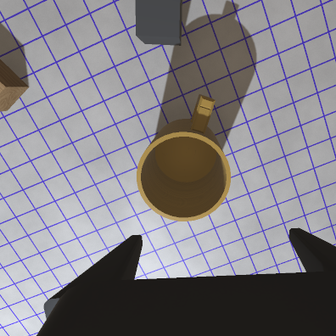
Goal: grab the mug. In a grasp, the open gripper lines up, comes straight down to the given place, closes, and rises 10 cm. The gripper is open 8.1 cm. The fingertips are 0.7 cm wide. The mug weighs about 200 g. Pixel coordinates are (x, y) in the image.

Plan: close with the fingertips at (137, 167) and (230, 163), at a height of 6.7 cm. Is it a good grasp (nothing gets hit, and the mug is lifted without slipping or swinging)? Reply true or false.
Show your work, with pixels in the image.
Way in: clear.
The fingers overlap it by 2.3 cm from their tips.
Width at the pads: 7.3 cm
Once gripped, the pads press on it head-on.
Weight: about 200 g
Center of mass: (187, 155), 0.1 cm horizontally from the middle of where it's gripped
The pads can hold that.
Answer: true
